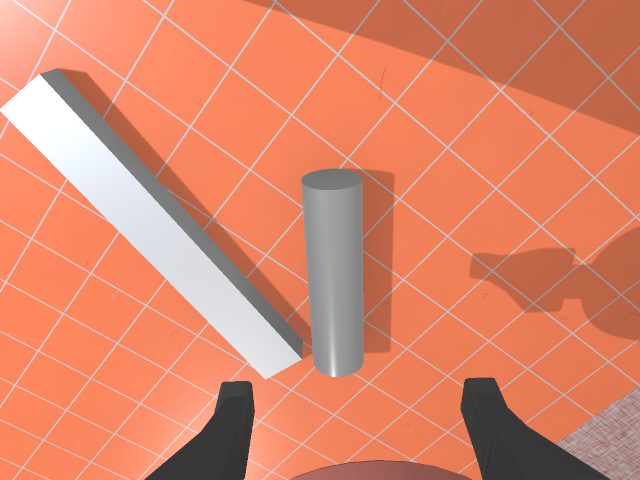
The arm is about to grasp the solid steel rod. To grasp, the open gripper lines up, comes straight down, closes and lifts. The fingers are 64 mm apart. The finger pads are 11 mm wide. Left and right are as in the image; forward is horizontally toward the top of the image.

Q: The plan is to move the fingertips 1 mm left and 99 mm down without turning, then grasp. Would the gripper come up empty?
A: Yes
